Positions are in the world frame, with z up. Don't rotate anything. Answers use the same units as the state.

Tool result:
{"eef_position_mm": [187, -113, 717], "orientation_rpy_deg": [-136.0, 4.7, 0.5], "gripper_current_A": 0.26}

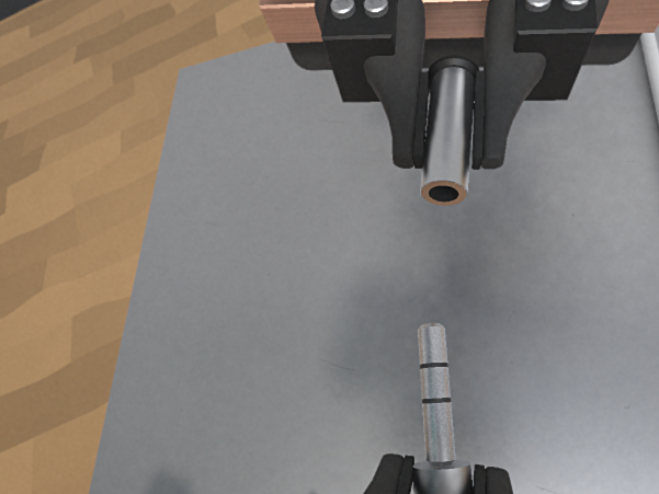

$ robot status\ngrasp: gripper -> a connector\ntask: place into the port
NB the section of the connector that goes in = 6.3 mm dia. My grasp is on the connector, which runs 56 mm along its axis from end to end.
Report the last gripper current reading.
0.26 A
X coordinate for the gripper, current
187 mm
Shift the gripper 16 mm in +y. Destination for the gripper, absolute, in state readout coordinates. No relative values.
[187, -97, 717]
